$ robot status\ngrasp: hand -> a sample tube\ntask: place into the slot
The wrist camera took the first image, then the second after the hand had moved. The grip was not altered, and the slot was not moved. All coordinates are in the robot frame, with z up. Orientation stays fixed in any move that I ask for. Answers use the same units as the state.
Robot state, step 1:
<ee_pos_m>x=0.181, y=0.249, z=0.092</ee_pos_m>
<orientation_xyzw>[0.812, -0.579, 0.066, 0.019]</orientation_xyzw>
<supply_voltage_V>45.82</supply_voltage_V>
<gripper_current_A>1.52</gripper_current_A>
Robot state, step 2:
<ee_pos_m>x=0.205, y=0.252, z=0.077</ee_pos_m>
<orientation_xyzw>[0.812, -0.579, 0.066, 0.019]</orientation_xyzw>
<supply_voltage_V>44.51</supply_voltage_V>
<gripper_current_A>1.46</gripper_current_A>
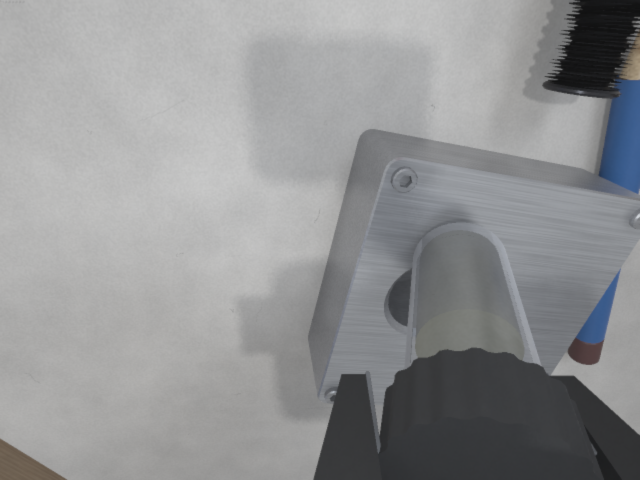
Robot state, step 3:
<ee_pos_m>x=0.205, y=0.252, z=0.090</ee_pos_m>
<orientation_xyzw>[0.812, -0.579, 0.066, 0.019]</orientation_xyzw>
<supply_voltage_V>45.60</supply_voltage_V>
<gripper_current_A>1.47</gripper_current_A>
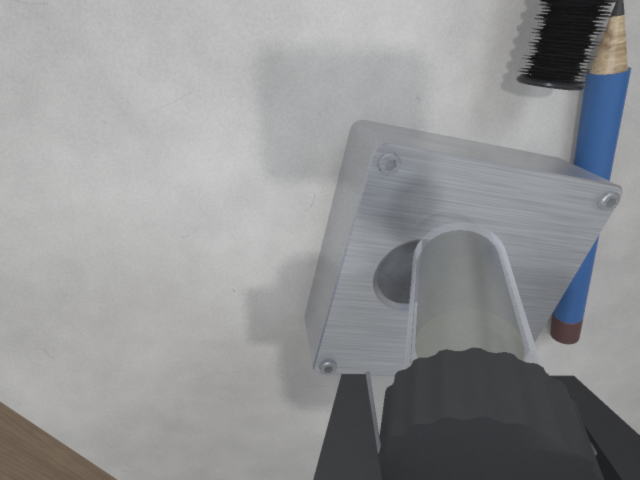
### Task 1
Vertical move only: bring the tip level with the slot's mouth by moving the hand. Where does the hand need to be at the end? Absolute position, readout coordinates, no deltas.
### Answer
x=0.205, y=0.252, z=0.072
